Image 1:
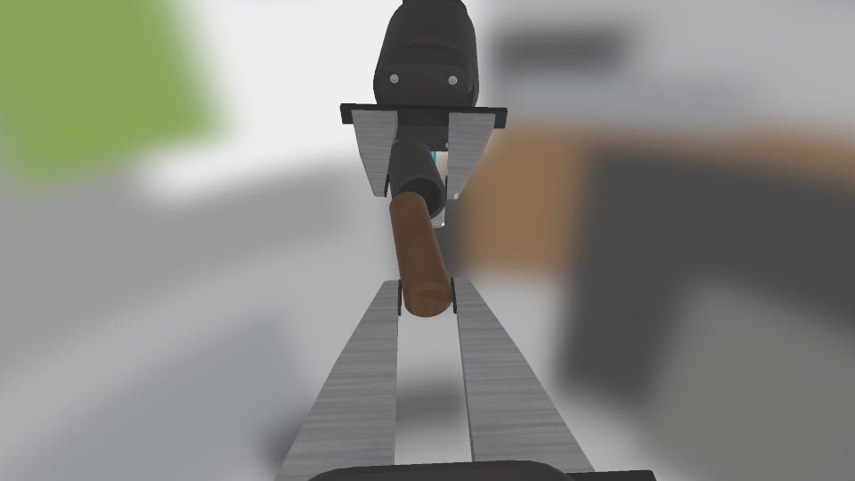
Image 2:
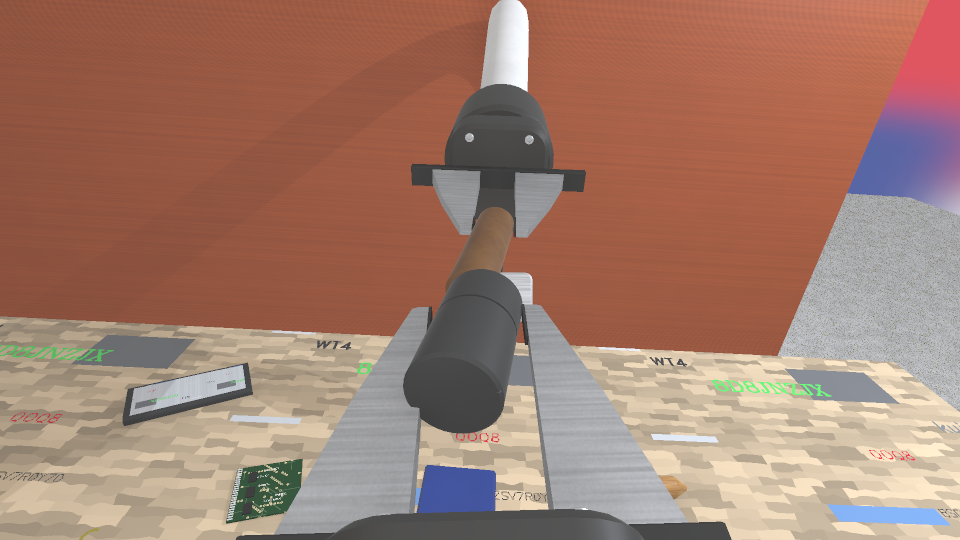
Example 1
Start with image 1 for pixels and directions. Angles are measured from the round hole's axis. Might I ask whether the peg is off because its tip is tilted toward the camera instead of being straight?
Yes

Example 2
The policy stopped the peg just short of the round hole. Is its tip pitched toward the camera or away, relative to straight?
Its tip is pitched toward the camera.

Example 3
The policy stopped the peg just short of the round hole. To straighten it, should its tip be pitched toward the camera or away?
Its tip should be pitched away from the camera.

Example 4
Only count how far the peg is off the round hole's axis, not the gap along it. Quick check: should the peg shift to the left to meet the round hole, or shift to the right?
It should shift to the right.

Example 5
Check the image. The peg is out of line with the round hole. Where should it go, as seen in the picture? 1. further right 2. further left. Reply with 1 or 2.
1

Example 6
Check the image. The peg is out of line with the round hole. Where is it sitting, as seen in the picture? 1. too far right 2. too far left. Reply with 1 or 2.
2
